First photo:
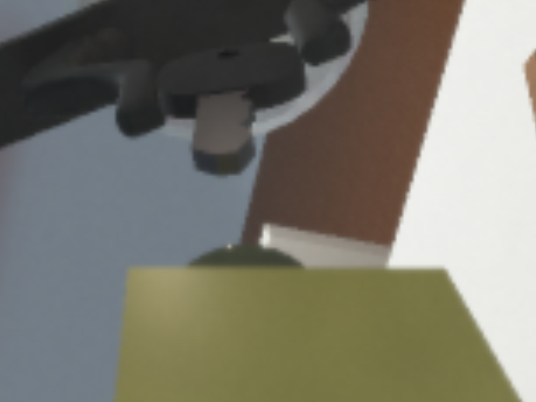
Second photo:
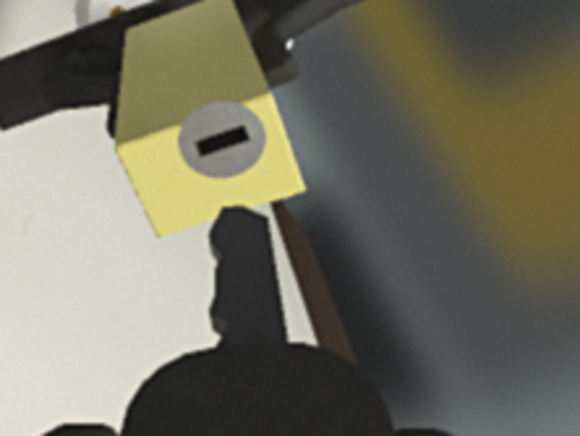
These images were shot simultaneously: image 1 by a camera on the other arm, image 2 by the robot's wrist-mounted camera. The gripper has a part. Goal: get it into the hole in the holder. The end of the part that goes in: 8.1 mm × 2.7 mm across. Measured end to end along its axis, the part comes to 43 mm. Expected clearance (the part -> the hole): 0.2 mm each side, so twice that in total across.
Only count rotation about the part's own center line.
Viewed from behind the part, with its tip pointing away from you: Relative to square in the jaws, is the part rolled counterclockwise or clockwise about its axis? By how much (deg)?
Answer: counterclockwise, 13°
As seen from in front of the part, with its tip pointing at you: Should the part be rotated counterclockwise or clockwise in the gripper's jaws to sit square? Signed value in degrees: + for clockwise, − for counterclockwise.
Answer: -13
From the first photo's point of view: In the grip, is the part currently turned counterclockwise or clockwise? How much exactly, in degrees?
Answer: clockwise, 13°
